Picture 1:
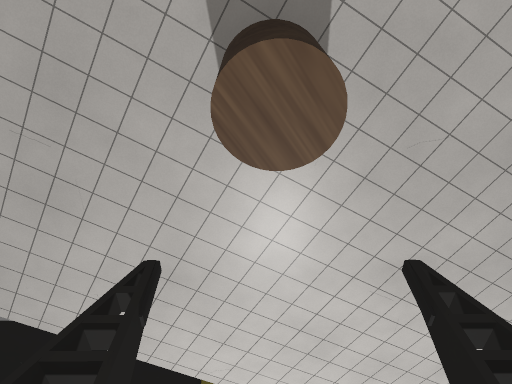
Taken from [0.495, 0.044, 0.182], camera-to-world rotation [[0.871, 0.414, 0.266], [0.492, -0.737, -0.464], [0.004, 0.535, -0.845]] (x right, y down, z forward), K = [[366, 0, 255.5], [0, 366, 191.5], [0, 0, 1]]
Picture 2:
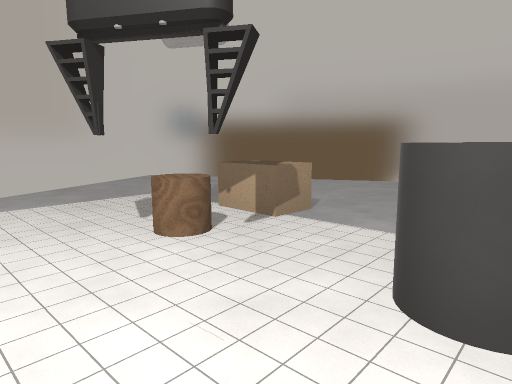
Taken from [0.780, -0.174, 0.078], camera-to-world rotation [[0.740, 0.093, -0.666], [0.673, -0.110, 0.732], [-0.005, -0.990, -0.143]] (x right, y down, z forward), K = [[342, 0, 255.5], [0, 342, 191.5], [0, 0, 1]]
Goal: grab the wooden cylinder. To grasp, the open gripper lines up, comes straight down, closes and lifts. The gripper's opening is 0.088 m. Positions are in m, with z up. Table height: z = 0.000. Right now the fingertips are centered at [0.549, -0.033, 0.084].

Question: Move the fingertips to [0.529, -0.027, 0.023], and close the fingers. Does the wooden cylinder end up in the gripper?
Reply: No
